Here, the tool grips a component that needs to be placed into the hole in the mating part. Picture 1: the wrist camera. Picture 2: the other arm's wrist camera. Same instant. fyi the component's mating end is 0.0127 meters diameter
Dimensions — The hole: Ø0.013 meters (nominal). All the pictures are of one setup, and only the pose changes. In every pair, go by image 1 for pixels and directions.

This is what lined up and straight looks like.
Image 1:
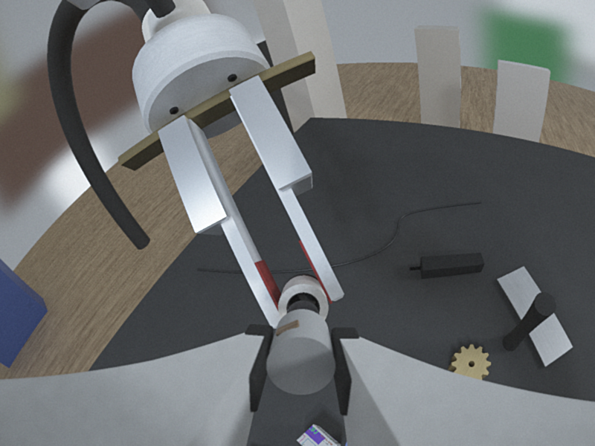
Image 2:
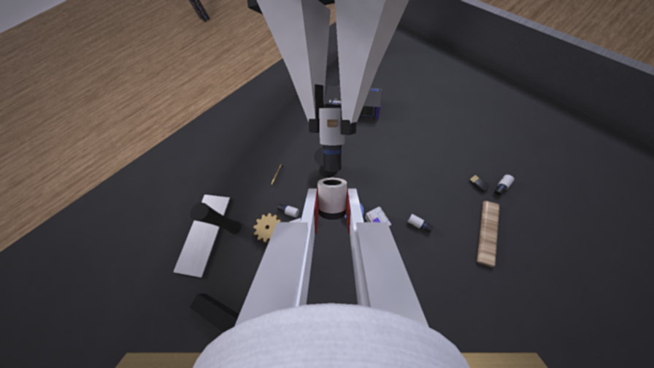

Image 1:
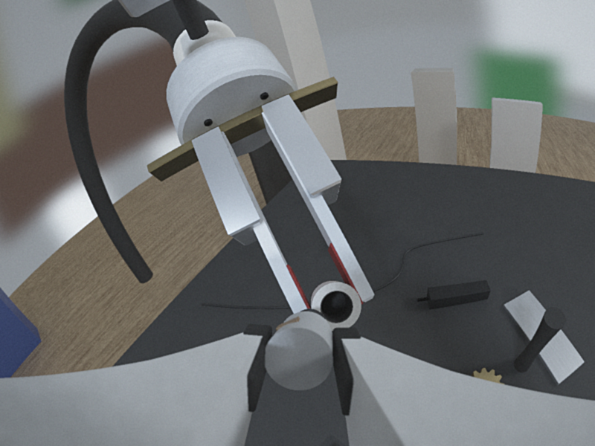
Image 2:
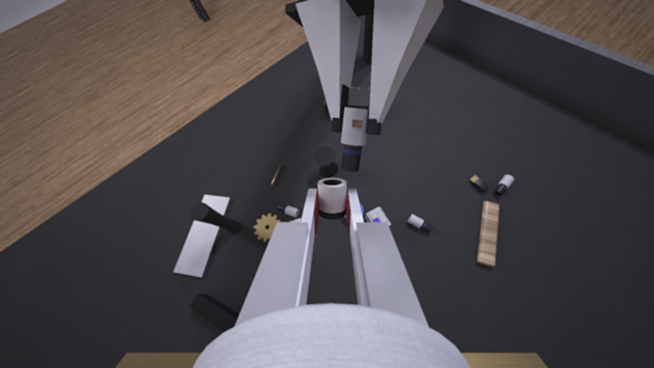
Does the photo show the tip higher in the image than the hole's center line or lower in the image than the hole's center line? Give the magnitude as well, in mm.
5.3 mm lower
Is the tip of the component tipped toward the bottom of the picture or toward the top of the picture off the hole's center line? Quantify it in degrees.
2° up
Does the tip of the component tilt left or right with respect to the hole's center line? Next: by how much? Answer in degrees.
5° right

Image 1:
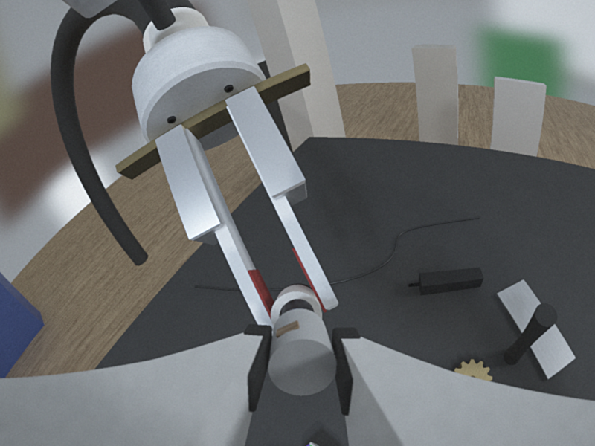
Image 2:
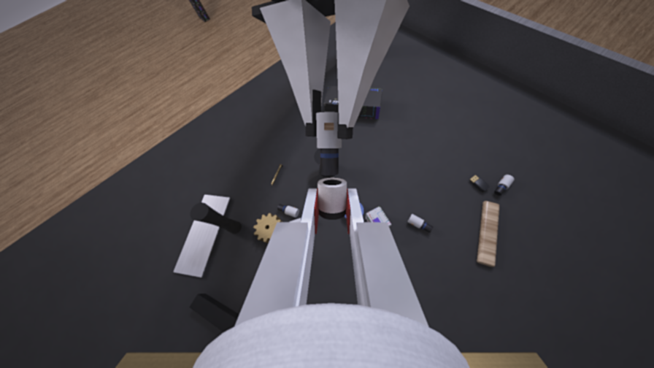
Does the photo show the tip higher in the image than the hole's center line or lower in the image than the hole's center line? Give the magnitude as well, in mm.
2.9 mm higher
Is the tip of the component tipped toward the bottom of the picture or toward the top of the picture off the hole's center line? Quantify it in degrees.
6° up
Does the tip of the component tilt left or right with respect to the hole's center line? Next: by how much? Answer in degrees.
3° left

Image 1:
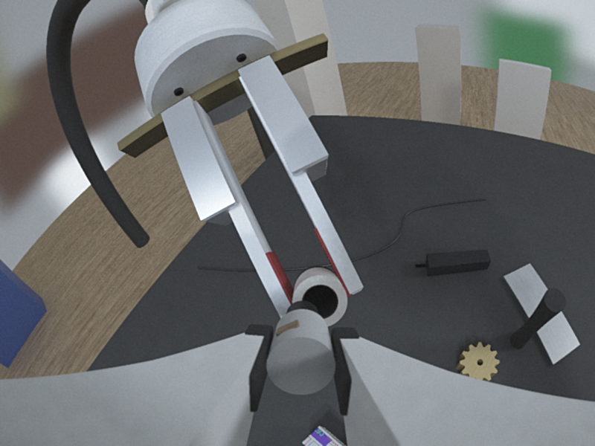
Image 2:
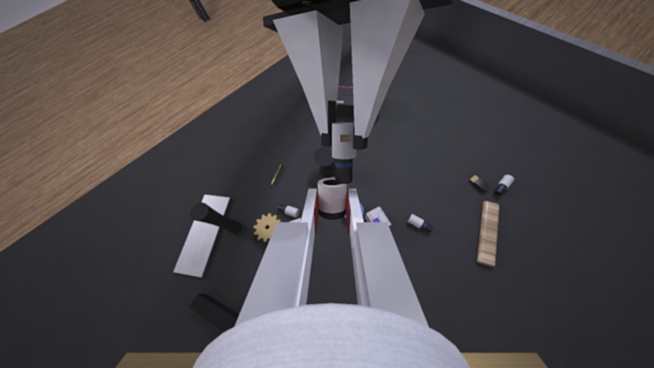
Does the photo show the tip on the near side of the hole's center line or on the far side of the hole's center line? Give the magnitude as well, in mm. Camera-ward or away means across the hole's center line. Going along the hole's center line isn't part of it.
4.9 mm to the far side
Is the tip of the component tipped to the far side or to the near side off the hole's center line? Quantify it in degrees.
0°
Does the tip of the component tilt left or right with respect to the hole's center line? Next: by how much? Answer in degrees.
0°

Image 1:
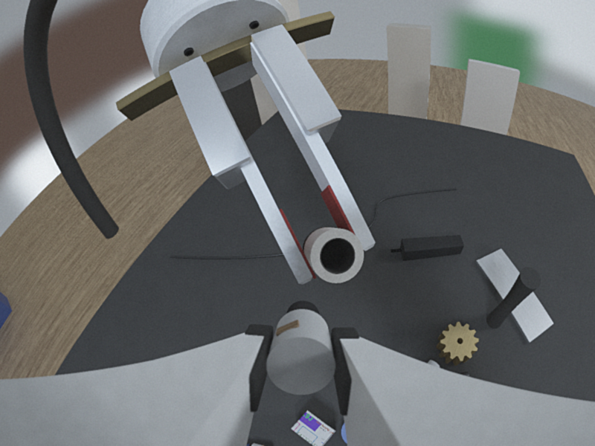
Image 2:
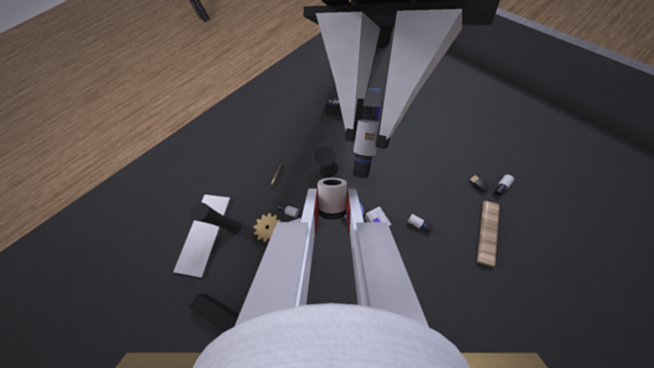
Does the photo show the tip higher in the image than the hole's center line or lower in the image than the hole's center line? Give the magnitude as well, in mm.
22.9 mm lower
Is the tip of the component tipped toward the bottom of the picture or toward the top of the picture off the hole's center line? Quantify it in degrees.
1° down
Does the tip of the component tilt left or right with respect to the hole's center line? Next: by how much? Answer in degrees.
8° right

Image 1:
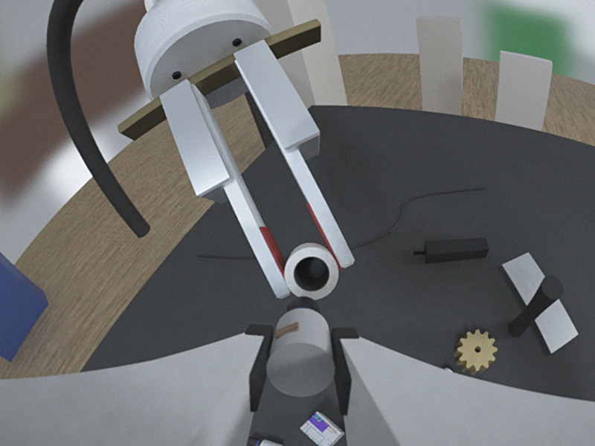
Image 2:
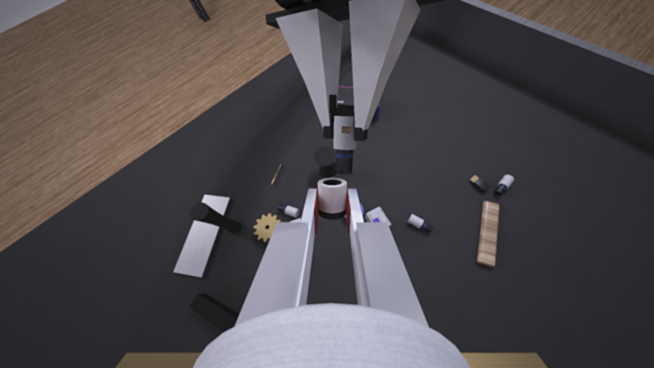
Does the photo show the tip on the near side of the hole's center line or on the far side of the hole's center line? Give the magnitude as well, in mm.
13.6 mm to the far side
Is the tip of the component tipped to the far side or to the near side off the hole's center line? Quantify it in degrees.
3° to the near side
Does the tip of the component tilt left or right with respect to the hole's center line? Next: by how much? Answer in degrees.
0°
